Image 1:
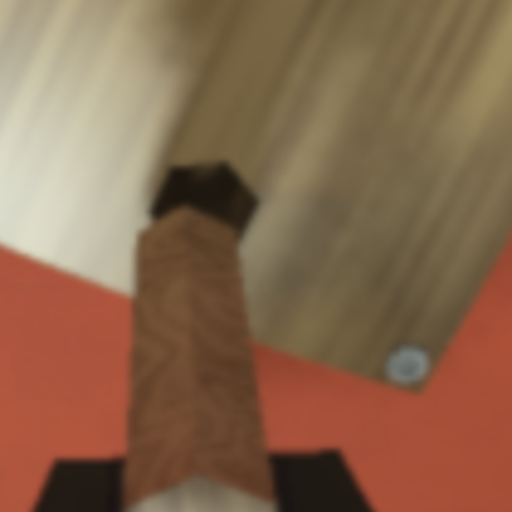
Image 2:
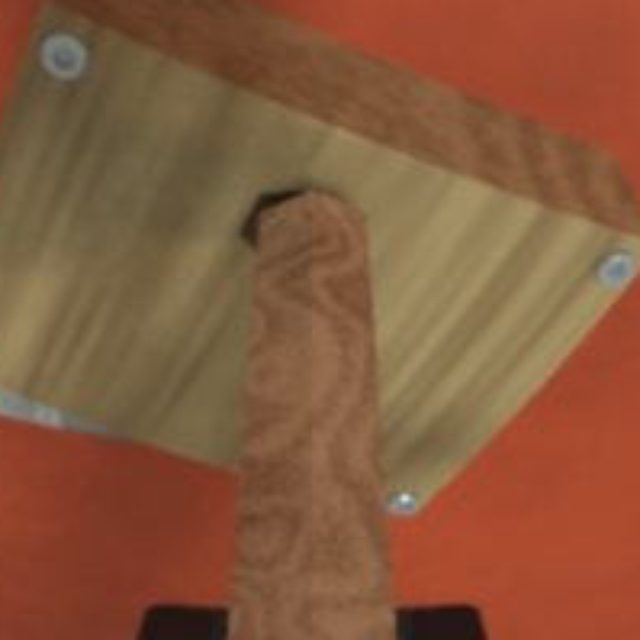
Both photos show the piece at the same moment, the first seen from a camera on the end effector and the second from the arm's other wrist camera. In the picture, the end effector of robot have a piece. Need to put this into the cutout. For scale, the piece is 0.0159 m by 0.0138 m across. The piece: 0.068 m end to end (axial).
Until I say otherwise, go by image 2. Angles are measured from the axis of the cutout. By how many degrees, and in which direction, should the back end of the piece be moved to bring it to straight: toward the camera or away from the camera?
2°, toward the camera
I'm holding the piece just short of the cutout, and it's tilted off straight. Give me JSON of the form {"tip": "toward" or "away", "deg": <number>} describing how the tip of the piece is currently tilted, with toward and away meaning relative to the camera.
{"tip": "toward", "deg": 2}
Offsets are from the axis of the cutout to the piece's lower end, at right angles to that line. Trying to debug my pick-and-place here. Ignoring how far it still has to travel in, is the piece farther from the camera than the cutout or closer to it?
Closer
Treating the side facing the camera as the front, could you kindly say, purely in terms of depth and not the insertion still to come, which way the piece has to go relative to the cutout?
Toward the back
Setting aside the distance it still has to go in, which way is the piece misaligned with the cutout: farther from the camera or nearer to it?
Nearer
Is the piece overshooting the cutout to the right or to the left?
right
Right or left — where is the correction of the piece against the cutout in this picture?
Left
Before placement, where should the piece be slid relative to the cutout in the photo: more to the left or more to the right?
It should be slid more to the left.
